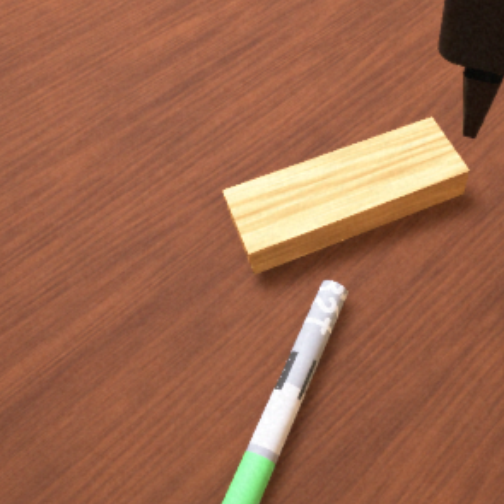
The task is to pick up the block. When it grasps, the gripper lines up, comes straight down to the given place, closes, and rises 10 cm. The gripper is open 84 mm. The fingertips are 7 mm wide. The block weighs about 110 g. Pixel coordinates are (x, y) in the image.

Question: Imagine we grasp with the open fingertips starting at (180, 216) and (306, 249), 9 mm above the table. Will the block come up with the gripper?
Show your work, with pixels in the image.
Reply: Way in: a finger hits the block at (307, 231).
Answer: No
